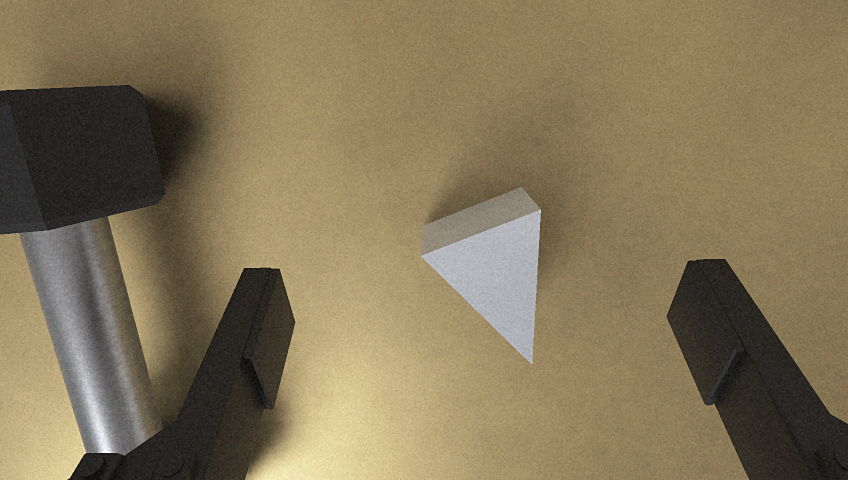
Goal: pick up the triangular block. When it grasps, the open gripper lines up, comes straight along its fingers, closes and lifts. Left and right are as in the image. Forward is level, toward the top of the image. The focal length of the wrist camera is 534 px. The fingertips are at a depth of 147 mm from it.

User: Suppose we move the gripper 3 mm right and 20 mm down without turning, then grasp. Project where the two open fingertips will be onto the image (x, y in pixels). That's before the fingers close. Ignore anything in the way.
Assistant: [313, 271] and [657, 264]

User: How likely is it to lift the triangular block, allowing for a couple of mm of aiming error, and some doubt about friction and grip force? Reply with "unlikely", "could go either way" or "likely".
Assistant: could go either way

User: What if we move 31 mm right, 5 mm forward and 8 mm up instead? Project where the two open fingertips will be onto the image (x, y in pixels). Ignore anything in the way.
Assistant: [396, 291] and [814, 283]

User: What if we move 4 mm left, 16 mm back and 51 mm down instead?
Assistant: [316, 284] and [600, 279]
